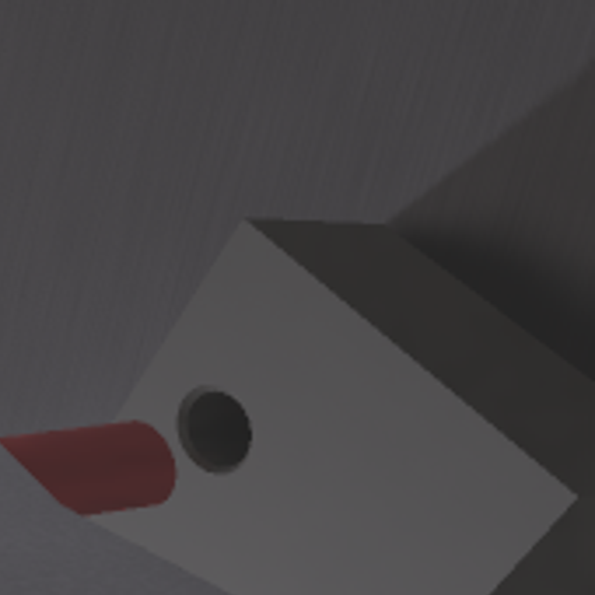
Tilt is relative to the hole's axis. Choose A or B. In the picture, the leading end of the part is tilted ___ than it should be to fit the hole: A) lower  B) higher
B

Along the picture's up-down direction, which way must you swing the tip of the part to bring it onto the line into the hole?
Downward

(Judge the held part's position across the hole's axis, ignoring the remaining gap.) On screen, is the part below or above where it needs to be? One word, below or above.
below

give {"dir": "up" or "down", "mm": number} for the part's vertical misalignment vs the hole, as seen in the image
{"dir": "down", "mm": 3.5}

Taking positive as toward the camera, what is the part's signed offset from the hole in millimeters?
+16.2 mm
